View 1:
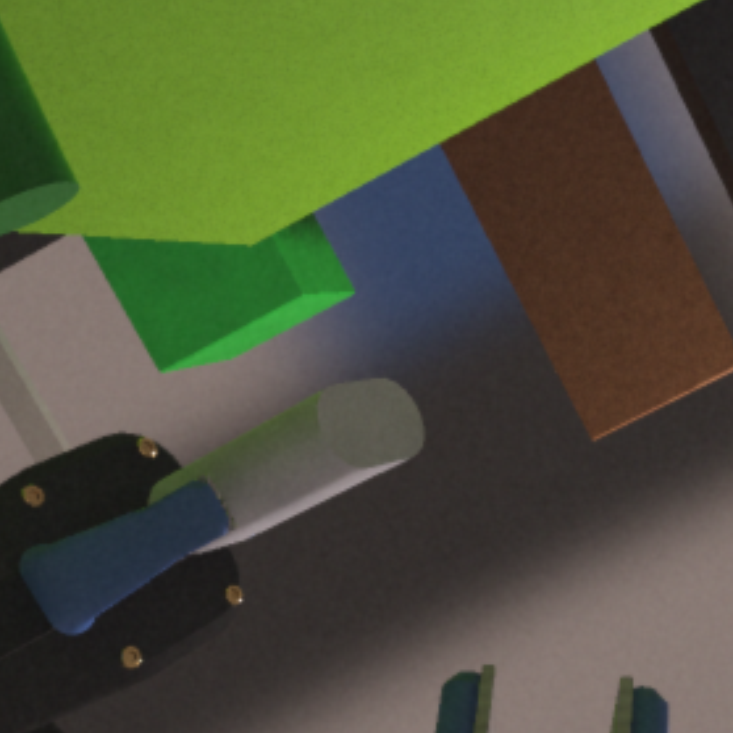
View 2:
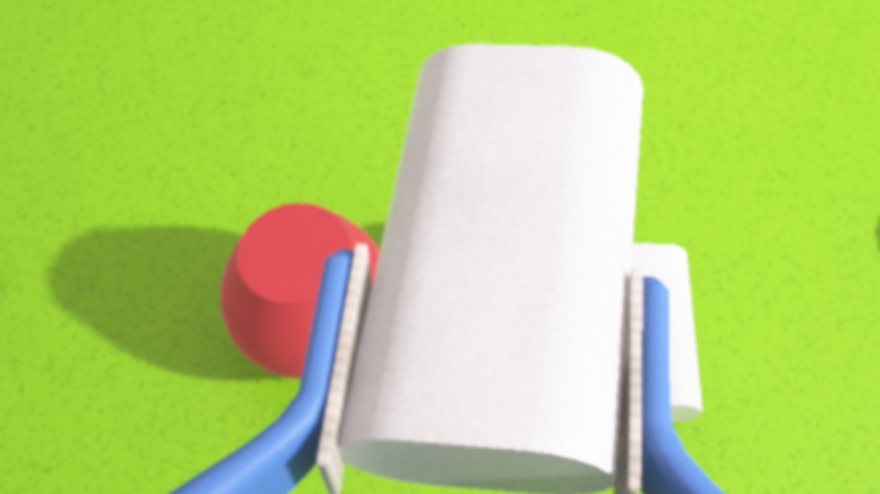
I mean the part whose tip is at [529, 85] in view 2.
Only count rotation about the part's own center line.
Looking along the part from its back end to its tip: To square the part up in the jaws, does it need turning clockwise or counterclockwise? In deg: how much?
clockwise, 10 deg
